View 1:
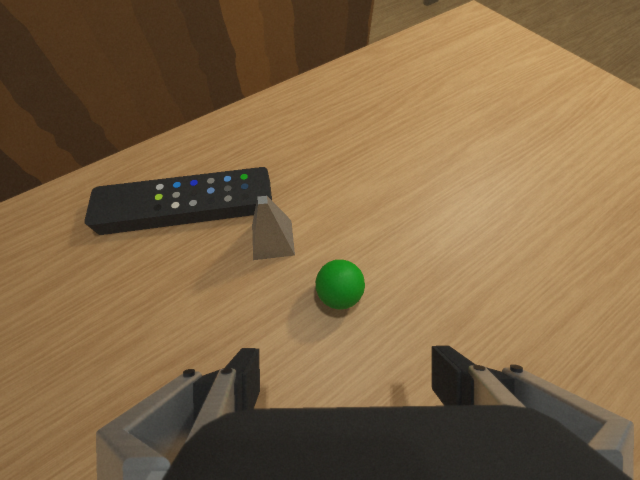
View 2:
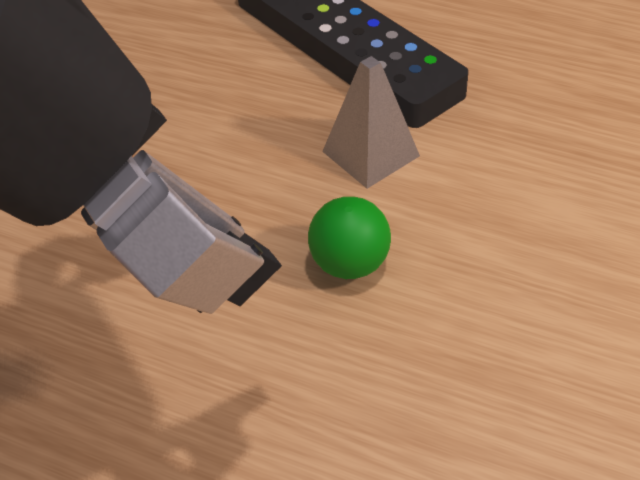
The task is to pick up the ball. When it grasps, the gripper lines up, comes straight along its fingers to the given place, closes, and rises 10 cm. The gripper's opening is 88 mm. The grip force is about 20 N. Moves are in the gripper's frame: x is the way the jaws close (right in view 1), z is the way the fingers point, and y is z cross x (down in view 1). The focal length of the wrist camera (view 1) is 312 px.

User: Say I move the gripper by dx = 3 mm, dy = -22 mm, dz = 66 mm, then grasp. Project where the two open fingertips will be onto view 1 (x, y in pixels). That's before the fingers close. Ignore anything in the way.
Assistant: [280, 299] and [401, 298]

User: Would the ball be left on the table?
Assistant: Yes

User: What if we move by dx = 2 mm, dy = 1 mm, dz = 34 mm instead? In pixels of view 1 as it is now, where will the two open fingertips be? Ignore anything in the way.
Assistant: [273, 347] and [414, 345]

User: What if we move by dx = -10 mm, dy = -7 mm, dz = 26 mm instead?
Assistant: [250, 338] and [398, 337]

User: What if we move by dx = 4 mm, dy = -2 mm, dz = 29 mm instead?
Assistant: [274, 345] and [419, 343]

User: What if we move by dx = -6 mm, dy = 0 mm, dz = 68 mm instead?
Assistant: [268, 328] and [389, 327]

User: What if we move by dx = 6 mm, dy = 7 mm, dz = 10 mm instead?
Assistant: [274, 374] and [436, 372]

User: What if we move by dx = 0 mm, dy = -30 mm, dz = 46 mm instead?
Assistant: [272, 293] and [405, 292]

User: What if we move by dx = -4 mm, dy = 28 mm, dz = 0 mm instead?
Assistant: [252, 424] and [422, 421]

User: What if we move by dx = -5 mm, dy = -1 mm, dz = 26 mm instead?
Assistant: [259, 348] and [406, 346]
